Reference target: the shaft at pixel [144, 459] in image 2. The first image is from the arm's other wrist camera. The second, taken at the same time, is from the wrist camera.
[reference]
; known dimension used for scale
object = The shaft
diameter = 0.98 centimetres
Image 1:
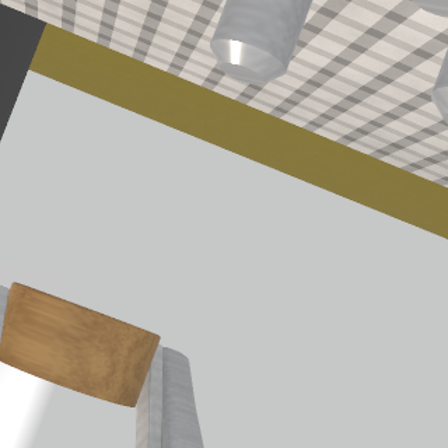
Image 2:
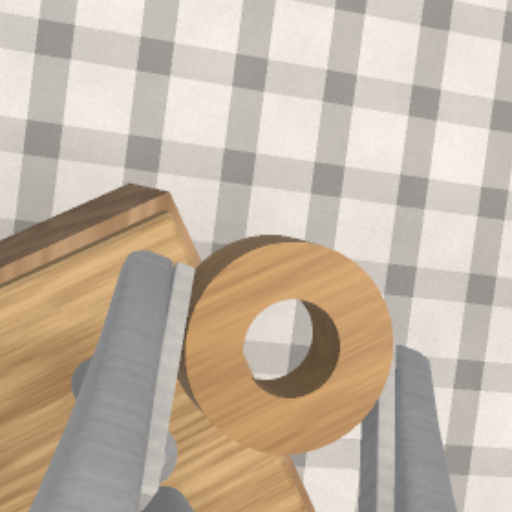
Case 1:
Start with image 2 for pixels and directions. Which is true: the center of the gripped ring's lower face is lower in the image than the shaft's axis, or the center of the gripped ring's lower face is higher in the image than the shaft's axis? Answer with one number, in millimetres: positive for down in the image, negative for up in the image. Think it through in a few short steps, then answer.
Leading end at (268, 333), shaft at (144, 459)
Gap along the axis ≈ 32.9 mm
Pushed straight on, it lands at (210, 299)
Its miss has a component of 155.4 px up in the image
Scale that way ≈ 7.14 px/mm
Offset = 155.4 / 7.14 = 21.8 mm
Answer: -21.8

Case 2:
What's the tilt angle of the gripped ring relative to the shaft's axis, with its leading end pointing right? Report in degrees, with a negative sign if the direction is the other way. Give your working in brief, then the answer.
Leading end at (268, 333)
10 mm back along its center line: (290, 347)
If it were straight, that would be at (291, 347)
The difference has a component of 0.2 px left
At about 9.22 px/mm, that's 0.2 / 9.22 = 0.0 mm
Its tail end leans asin(0.0 / 10) = 0° that way
Answer: 0

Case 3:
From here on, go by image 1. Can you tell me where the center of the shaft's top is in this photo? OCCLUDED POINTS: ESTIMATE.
(242, 74)

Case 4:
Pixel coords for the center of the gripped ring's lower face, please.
(87, 308)

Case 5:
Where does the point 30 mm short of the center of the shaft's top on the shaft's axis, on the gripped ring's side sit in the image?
(155, 306)

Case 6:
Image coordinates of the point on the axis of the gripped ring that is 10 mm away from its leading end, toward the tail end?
(62, 374)

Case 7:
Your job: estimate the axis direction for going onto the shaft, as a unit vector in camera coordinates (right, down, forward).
[0.35, -0.94, 0.06]

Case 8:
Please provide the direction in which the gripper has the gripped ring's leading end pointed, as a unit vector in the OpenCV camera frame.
[0.35, -0.94, 0.06]

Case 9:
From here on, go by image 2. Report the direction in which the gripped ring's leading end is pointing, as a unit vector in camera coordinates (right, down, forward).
[-0.35, -0.10, 0.93]

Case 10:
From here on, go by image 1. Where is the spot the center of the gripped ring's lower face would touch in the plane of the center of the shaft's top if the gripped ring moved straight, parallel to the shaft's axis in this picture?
(168, 96)

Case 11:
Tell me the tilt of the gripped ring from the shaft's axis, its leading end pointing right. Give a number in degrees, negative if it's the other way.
0
